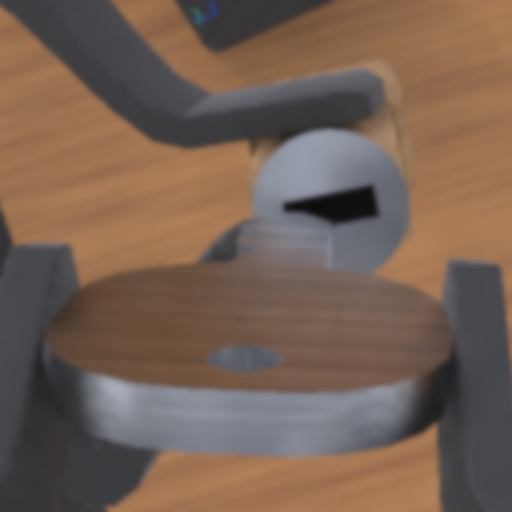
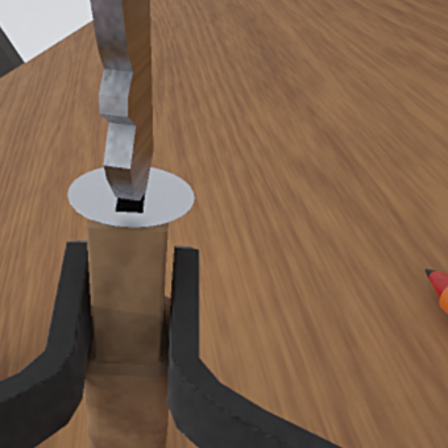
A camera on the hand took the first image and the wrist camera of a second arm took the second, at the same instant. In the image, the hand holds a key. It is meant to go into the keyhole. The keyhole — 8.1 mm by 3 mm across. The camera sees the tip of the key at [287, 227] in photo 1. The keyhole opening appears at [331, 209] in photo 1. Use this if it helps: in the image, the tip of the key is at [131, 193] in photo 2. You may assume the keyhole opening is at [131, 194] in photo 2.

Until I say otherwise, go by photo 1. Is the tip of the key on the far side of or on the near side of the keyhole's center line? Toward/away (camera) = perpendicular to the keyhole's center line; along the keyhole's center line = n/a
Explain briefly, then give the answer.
Photo 1: leading end at [287, 227], keyhole at [331, 209]
Photo 2: leading end at [131, 193], keyhole at [131, 194]
Let g be the gap along the axis, d the offset away from photo 1's camera, and s the offset to the right in photo 1
s ≈ -3.6 mm
In photo 1 it looks 1.6 mm out along the axis: 0.27 g + 0.96 d + 0.07 s = 1.6
In photo 2 it looks 0.1 mm out along the axis: 0.88 g - 0.17 d + 0.44 s = 0.1
Solving: g = 2.2 mm, d = 1.3 mm
Answer: far side
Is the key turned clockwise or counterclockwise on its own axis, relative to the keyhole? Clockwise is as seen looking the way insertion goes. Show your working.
Across its leading end, its midline runs from [274, 226] to [301, 228]
Matched to the keyhole, that would run from [274, 229] to [300, 224]
So it's rolled about 14° clockwise
Answer: clockwise
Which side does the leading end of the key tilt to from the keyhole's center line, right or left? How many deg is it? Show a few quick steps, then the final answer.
Leading end at [287, 227]
30 mm back along its center line: [255, 344]
If it were straight, that would be at [267, 366]
The difference has a component of 12.9 px left
At about 16.4 px/mm, that's 12.9 / 16.4 = 0.8 mm
Its tail end leans asin(0.8 / 30) = 2° that way, so its leading end points right
Answer: 2 deg right
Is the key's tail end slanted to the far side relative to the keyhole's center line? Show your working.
Leading end at [287, 227]
30 mm back along its center line: [255, 344]
If it were straight, that would be at [267, 366]
The difference has a component of 20.6 px to the near side
At about 15.02 px/mm, that's 20.6 / 15.02 = 1.4 mm
Its tail end leans asin(1.4 / 30) = 3° that way, so its leading end points to the far side
Answer: no
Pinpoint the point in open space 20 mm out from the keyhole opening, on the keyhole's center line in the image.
[329, 285]
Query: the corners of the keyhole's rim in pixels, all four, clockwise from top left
[281, 202], [373, 183], [380, 216], [289, 234]
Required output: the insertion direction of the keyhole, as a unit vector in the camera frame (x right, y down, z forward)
[-0.02, -0.44, 0.90]
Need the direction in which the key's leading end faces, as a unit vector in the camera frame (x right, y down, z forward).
[0.00, -0.40, 0.92]
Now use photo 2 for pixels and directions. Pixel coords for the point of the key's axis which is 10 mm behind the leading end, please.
[125, 92]
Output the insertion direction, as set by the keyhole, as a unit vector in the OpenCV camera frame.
[-0.07, 0.74, 0.67]
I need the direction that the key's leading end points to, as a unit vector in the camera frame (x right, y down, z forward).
[-0.02, 0.73, 0.68]
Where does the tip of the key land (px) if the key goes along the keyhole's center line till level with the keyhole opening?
[131, 212]
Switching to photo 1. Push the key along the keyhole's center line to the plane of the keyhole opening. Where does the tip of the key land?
[288, 220]
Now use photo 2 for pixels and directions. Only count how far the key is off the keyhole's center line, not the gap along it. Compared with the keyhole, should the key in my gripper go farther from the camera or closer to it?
It should go farther from the camera.
